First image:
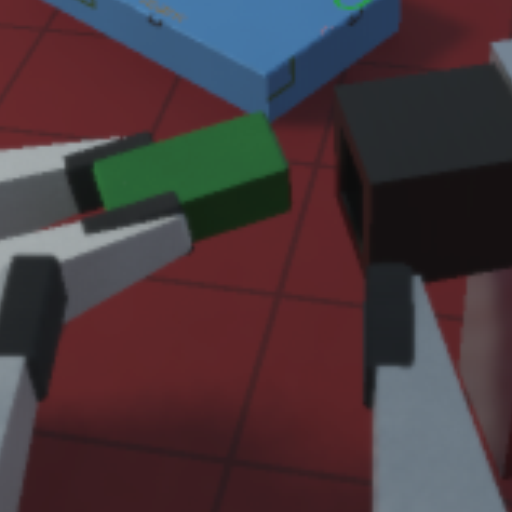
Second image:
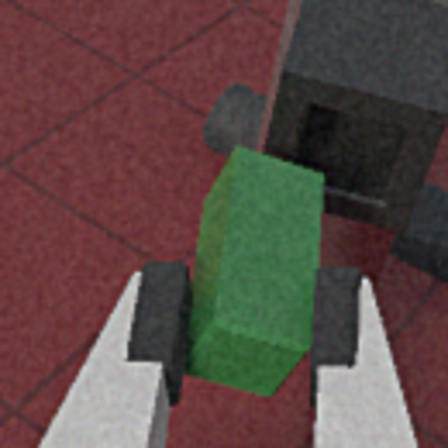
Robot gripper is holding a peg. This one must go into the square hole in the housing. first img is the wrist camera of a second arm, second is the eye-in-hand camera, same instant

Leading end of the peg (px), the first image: (279, 160)
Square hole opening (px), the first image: (351, 189)
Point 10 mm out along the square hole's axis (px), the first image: (287, 200)
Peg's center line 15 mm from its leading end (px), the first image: (189, 189)
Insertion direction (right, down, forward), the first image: [0.97, -0.16, 0.17]
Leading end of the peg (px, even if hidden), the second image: (263, 184)
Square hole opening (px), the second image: (347, 156)
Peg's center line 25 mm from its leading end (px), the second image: (246, 342)
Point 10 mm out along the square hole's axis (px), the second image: (337, 204)
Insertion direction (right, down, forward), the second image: [0.10, -0.66, 0.75]
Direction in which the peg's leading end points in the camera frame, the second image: [0.01, -0.74, 0.67]
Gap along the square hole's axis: 9.2 mm
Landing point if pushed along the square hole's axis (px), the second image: (275, 141)
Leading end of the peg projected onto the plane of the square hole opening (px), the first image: (336, 151)

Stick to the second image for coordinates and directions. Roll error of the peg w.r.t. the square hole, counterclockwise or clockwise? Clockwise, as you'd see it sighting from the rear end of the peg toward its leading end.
Clockwise

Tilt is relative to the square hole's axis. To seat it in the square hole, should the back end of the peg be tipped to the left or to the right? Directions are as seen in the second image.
left

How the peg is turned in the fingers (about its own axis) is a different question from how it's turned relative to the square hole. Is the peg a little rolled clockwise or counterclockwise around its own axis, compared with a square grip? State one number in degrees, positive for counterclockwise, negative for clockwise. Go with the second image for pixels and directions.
-25

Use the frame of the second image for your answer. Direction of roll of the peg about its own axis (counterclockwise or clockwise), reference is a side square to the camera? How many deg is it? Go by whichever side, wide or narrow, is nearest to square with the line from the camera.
Clockwise, 18°

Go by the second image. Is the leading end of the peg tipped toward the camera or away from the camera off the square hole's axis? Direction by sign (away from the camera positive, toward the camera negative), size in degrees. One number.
-5

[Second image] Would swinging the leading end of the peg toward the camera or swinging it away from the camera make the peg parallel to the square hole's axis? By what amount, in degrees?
Away, 5°

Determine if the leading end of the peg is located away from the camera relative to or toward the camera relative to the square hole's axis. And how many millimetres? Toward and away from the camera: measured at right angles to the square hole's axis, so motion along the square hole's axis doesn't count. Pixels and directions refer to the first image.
Away, 7.8 mm

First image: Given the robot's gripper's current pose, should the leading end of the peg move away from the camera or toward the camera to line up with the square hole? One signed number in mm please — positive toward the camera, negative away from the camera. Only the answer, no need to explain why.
7.8
